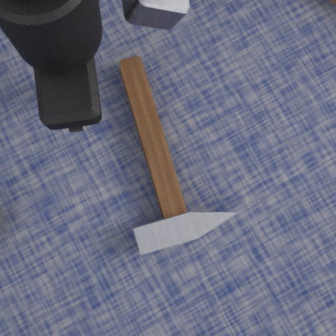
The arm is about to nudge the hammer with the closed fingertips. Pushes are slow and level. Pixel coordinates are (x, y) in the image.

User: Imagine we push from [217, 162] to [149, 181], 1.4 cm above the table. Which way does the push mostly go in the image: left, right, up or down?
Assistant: left

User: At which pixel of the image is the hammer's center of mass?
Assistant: [173, 219]

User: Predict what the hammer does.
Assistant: It slides, and turns counterclockwise by about 30° (seen from above).
